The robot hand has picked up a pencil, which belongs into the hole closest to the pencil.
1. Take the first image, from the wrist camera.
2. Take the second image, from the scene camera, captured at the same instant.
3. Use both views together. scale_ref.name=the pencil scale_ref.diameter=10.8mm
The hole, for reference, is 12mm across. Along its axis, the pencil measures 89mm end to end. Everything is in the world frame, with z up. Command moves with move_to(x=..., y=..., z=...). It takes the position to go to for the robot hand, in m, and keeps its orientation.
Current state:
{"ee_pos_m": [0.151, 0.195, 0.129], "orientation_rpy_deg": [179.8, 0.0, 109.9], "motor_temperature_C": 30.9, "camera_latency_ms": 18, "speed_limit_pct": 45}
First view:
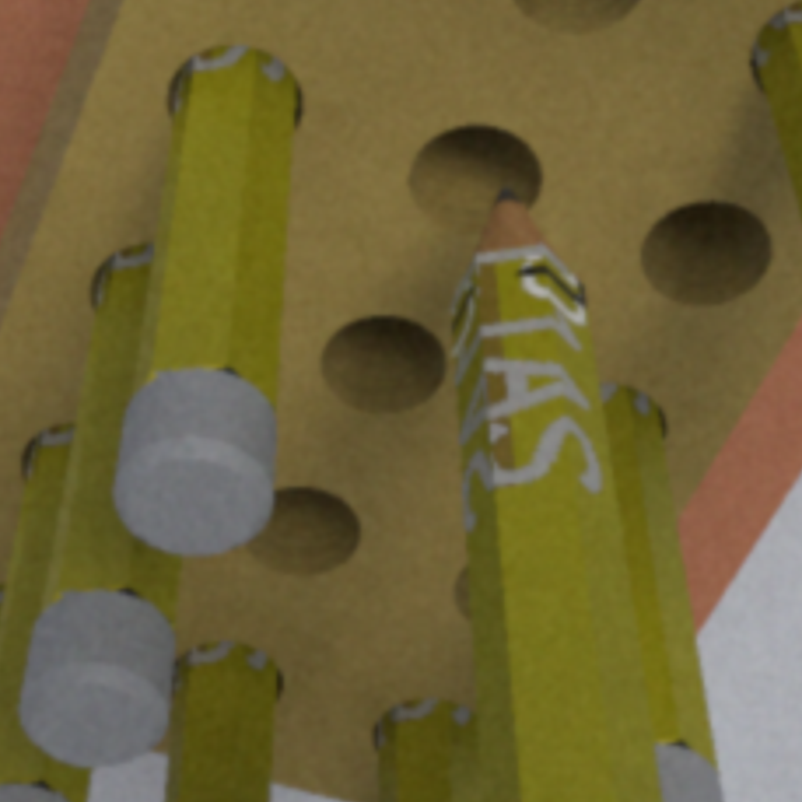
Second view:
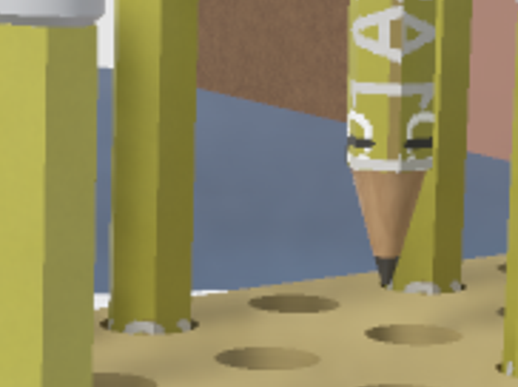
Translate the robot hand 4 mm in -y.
move_to(x=0.151, y=0.191, z=0.129)

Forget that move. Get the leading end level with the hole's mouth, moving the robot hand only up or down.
move_to(x=0.151, y=0.195, z=0.122)
